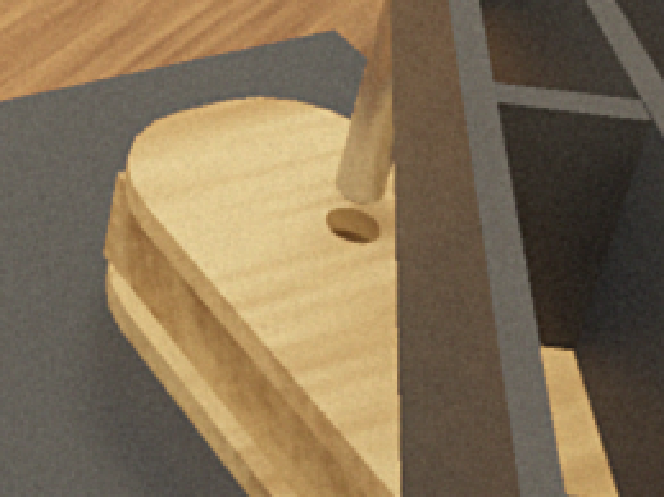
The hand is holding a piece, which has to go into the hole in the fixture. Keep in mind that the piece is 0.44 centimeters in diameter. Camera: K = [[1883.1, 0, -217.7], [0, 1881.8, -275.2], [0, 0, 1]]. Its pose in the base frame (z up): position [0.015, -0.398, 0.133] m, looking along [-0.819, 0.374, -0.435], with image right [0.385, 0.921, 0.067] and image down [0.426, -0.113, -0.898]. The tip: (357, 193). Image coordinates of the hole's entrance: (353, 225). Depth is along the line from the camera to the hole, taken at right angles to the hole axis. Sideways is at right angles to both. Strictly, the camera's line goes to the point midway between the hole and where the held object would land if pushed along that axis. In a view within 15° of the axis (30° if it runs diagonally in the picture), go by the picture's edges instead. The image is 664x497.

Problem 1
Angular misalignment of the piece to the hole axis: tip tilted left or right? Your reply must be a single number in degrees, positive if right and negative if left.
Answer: -1
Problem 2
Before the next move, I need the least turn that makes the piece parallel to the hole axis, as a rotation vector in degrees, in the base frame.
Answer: [1, -1, 0]
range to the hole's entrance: 18.5 cm
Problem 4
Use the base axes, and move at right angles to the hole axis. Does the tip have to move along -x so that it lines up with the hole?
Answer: no
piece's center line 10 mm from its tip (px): (382, 105)
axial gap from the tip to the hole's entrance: 3 mm
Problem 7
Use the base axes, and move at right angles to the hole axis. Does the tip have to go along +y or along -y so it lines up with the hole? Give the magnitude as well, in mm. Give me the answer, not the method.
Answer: 1 mm -y
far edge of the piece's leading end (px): (359, 184)
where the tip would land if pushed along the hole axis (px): (351, 215)
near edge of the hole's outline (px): (349, 241)
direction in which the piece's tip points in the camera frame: [-0.08, 0.90, 0.44]
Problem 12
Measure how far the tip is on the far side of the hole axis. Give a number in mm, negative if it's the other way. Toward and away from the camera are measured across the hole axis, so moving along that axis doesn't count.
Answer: 1
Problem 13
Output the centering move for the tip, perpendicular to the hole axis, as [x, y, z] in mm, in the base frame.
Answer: [1.1, -0.7, 0.0]
